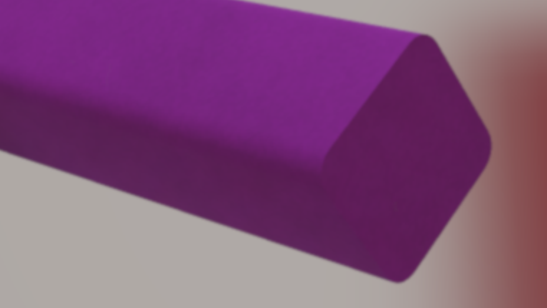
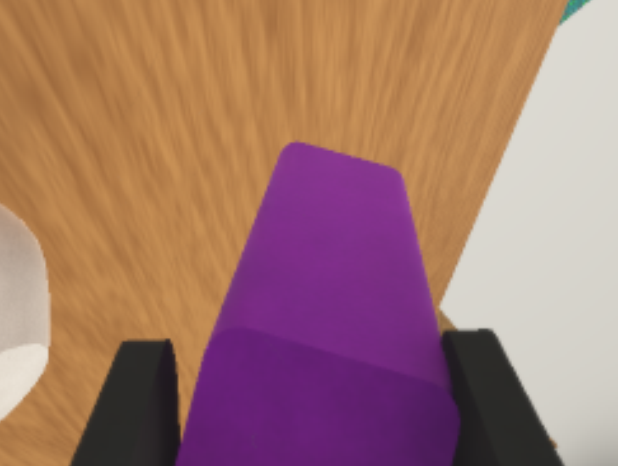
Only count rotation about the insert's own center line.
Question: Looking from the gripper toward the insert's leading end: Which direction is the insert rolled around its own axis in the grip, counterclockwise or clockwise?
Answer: Clockwise

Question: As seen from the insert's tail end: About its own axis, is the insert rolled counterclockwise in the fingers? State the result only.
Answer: No
